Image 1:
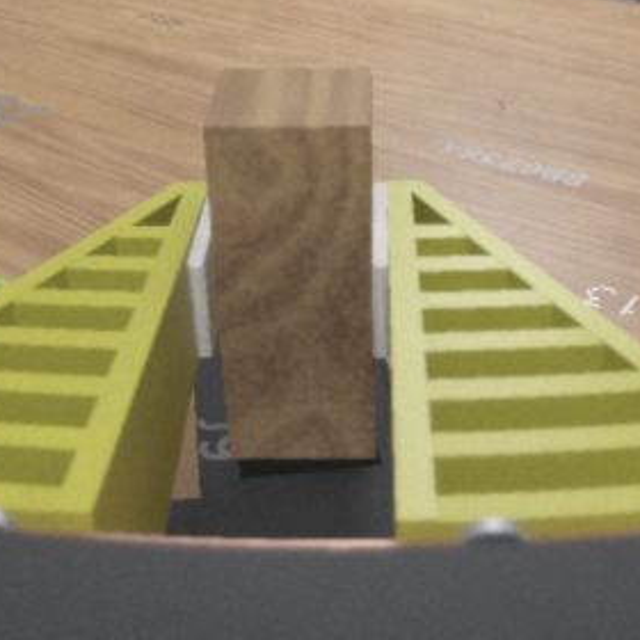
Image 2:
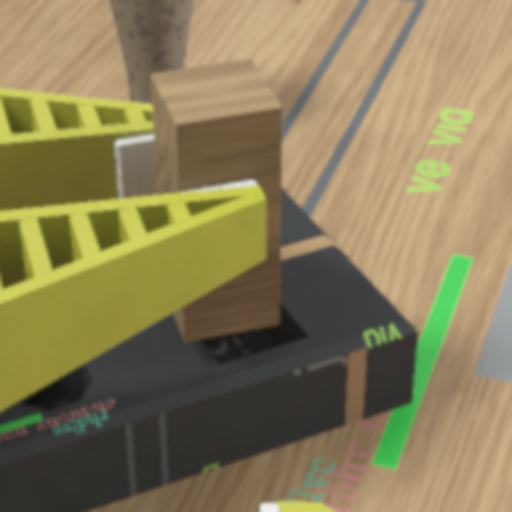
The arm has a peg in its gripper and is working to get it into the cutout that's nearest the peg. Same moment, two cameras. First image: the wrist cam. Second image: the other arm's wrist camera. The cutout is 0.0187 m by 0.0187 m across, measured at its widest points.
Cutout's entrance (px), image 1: (303, 430)
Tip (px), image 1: (306, 415)
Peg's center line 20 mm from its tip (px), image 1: (300, 288)
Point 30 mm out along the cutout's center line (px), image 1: (294, 243)
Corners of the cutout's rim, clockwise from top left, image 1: (231, 396), (360, 385), (382, 464), (240, 478)
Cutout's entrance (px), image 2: (242, 322)
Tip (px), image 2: (219, 304)
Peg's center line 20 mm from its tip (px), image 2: (217, 216)
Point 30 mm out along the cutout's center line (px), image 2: (241, 191)
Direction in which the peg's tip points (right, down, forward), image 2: [0.07, 0.81, 0.58]
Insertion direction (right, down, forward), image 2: [0.07, 0.81, 0.58]
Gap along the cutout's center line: 0.0063 m
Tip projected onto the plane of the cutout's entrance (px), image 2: (219, 330)
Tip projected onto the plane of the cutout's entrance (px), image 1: (308, 451)
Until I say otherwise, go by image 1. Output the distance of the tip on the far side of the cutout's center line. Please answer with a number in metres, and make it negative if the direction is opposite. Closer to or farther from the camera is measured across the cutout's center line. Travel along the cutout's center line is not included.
-0.0049
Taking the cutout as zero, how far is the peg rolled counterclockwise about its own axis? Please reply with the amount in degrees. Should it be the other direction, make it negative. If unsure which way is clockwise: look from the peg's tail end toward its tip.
-10
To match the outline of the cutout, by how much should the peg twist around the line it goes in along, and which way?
Anticlockwise, 10°.
